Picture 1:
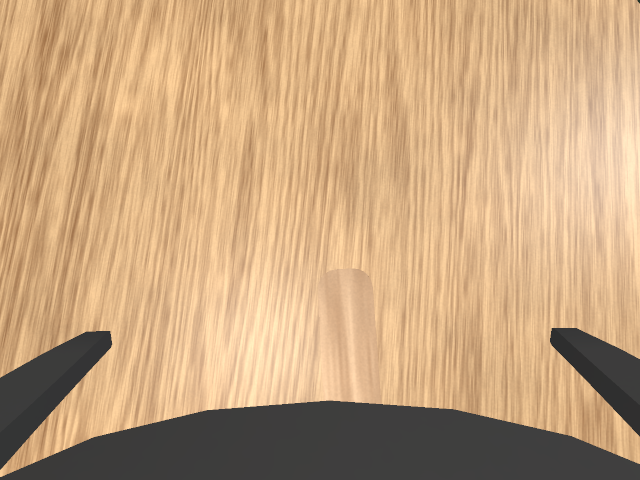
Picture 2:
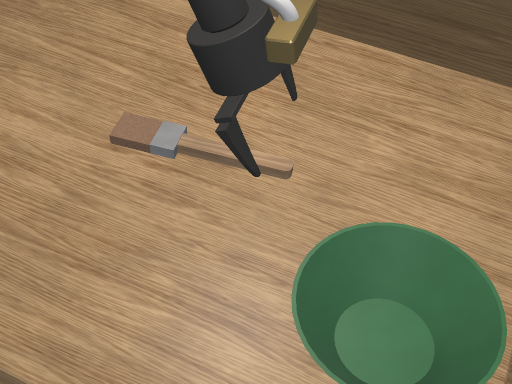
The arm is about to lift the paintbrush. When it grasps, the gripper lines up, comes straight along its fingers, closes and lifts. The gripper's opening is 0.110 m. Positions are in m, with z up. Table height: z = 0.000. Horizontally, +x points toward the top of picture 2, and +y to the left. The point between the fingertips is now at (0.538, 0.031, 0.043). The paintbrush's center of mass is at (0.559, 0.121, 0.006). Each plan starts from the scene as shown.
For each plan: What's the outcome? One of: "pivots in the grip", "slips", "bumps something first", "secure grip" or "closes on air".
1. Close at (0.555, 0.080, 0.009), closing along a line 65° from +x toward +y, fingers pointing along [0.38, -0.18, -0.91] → bumps something first
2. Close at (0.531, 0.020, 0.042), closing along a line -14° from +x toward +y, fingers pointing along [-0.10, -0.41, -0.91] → closes on air
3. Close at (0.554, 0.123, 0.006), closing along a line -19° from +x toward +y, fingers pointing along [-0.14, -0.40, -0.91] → secure grip
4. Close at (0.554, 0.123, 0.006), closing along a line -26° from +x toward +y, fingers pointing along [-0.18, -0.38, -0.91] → secure grip
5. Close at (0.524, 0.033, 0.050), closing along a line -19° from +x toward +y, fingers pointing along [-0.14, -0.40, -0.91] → closes on air
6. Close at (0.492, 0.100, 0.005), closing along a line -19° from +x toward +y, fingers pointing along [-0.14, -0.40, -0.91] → bumps something first
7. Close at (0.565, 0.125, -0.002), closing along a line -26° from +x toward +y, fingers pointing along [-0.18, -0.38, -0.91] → bumps something first
